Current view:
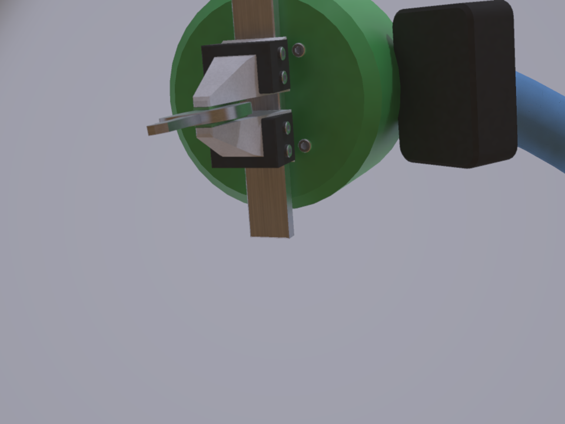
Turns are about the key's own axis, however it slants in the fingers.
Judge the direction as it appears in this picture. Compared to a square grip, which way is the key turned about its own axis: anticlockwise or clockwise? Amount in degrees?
Anticlockwise, 6.5°
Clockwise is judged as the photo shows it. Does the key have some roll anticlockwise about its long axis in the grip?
Yes
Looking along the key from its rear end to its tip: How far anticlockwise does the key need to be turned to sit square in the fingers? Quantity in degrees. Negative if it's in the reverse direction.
6.5
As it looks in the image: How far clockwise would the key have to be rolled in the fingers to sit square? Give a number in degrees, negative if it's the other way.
6.5
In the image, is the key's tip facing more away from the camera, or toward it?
Toward
